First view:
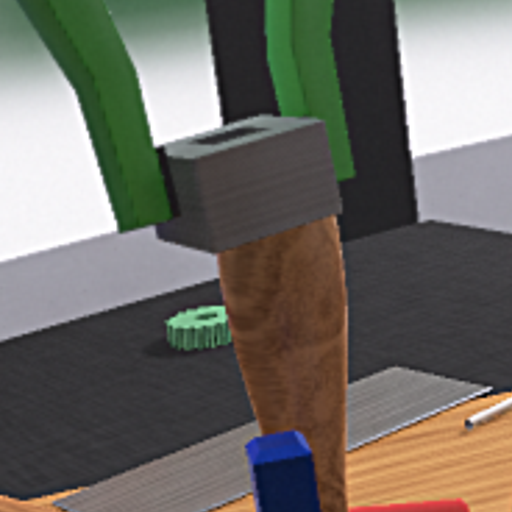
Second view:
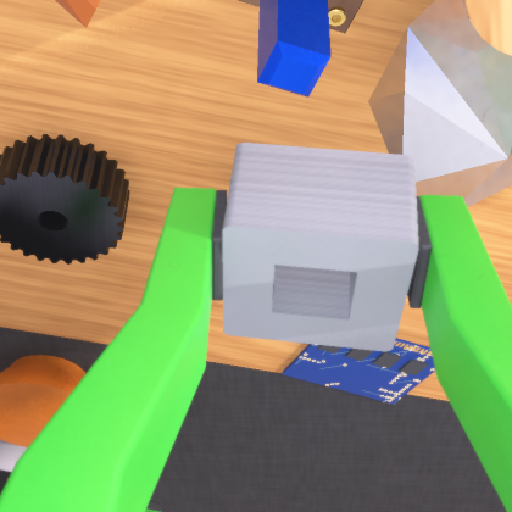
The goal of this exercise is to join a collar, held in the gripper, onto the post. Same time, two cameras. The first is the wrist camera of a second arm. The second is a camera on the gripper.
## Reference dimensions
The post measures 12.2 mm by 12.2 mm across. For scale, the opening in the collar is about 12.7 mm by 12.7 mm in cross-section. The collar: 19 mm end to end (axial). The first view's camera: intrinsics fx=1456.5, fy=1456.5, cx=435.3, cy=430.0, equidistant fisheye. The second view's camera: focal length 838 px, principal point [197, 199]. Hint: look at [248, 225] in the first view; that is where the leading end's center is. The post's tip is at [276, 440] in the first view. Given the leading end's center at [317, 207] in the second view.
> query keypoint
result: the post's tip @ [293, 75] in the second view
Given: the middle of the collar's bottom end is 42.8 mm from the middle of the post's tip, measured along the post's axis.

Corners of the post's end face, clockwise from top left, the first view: [254, 437], [293, 430], [299, 442], [259, 450]
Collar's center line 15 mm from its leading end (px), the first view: [232, 153]
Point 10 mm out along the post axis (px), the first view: [269, 393]
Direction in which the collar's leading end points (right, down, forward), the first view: [0.18, 0.92, 0.36]
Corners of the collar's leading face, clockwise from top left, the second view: [235, 140], [416, 154], [390, 267], [234, 252]
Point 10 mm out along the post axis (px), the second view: [293, 107]
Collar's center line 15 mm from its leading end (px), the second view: [313, 275]
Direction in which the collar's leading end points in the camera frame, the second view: [0.14, -0.73, 0.67]
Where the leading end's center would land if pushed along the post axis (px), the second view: [312, 52]
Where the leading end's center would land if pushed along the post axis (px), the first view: [277, 427]
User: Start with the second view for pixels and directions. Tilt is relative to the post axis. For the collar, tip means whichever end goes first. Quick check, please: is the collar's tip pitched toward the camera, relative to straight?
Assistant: No
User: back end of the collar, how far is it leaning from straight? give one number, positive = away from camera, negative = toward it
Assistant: -2°
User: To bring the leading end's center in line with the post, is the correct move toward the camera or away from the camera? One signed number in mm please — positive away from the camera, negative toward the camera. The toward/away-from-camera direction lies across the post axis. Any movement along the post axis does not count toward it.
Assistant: 6.0
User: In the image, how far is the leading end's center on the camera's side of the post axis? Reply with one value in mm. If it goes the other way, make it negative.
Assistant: 6.0
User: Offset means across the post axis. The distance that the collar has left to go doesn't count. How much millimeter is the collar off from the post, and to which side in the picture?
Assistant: 4.1 mm to the right
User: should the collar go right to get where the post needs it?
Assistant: no
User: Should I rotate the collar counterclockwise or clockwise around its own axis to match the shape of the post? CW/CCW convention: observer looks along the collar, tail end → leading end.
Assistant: Clockwise
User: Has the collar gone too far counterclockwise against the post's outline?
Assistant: Yes
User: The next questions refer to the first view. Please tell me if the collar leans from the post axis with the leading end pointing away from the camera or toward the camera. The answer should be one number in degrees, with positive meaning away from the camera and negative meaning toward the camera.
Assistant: 0
